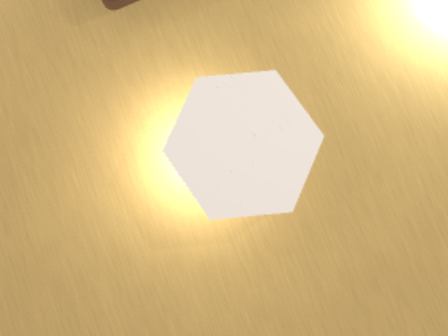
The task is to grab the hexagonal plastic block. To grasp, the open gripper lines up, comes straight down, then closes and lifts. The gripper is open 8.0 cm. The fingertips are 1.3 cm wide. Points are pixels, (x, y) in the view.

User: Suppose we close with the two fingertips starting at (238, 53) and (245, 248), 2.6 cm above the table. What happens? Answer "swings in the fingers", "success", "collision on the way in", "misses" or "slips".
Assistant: success
